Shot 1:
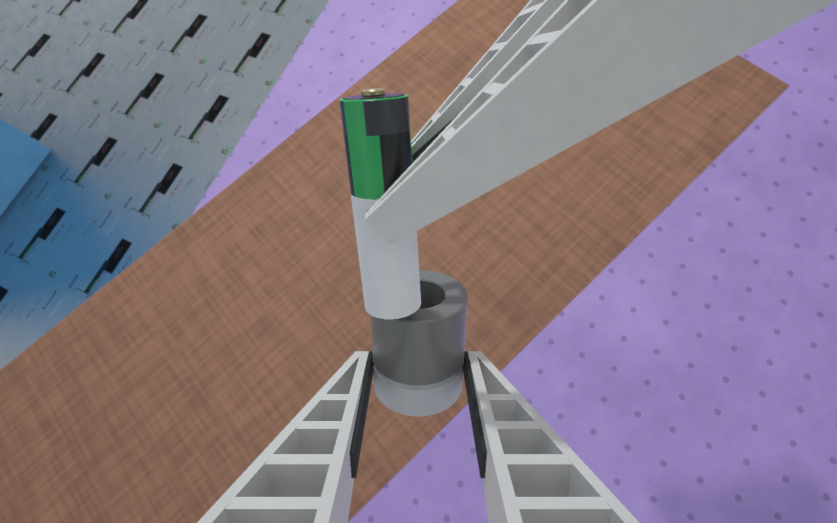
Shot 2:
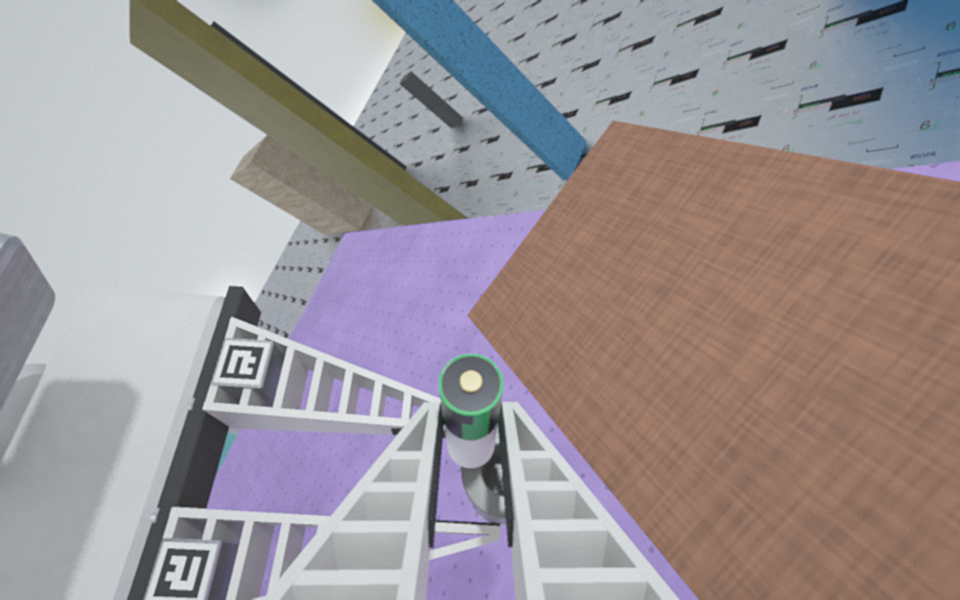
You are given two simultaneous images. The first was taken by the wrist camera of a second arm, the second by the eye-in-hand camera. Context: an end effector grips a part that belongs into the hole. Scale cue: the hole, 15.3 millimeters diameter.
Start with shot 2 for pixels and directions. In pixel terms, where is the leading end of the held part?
(470, 444)
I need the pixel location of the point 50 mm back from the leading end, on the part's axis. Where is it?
(471, 382)
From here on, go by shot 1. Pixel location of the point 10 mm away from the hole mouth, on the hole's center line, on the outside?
(418, 261)
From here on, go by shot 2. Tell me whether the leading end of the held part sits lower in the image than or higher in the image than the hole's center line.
higher
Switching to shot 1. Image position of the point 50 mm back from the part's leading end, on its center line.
(373, 95)
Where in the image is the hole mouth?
(418, 292)
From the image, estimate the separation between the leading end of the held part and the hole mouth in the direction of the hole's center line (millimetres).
2.9 mm
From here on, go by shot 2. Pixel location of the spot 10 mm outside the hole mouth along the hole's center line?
(506, 463)
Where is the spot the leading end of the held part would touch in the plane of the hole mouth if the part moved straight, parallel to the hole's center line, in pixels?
(471, 446)
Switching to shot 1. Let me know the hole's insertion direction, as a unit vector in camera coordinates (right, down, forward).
[0.00, 0.89, 0.46]
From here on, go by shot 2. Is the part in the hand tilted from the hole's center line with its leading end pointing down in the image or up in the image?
down
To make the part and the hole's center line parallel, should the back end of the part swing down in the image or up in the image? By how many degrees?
down, 3°
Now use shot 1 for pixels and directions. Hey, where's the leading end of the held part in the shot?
(393, 305)
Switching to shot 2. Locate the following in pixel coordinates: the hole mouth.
(506, 469)
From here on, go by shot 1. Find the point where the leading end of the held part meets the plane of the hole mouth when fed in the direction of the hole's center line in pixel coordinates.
(393, 314)
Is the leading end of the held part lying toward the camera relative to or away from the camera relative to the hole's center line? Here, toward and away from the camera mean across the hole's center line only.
toward
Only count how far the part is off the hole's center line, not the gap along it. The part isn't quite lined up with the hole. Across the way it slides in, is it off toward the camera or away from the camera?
toward
